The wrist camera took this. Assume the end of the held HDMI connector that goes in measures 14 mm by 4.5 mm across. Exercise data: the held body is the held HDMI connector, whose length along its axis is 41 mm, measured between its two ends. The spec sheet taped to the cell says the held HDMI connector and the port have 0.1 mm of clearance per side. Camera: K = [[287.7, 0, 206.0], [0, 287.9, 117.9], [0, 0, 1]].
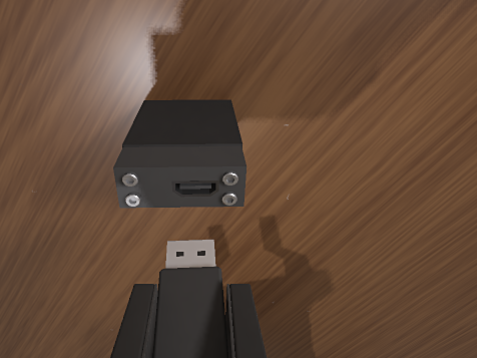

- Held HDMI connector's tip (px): x=190, y=243
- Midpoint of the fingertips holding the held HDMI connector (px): x=192, y=301
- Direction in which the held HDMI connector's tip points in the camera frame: [-0.04, -0.63, 0.78]

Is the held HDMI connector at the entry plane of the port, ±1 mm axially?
No
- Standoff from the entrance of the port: 17.9 mm
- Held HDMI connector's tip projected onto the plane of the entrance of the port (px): x=192, y=203

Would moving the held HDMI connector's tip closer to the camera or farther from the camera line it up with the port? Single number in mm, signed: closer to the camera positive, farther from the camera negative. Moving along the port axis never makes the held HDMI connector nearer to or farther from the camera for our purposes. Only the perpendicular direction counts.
+6.5

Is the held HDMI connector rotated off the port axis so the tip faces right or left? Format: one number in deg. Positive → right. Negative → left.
-2

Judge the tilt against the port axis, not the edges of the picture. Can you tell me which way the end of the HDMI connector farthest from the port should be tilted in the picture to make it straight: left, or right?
Left

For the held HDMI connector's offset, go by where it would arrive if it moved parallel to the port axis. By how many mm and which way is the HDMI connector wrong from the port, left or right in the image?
1.0 mm left

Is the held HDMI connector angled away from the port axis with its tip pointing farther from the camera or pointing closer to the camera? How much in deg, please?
Closer, 14°

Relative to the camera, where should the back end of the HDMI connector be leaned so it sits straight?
Toward the camera
